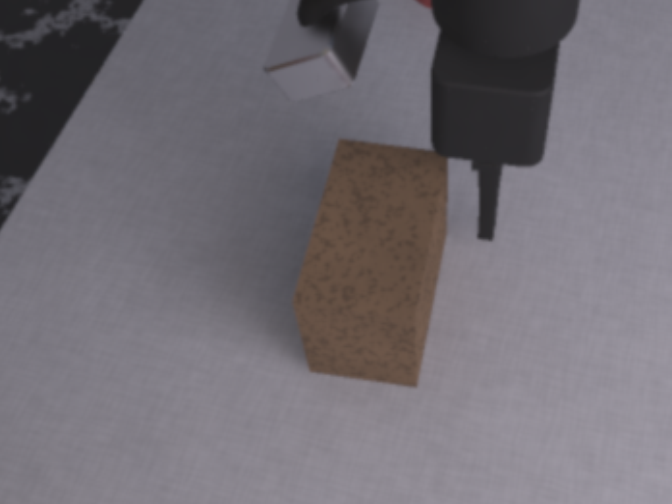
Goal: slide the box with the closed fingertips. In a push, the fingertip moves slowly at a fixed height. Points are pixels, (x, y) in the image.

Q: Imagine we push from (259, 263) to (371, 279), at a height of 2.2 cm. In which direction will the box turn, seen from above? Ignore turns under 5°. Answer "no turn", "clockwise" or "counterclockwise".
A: no turn

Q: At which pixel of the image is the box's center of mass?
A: (378, 263)

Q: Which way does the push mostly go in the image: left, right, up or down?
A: right
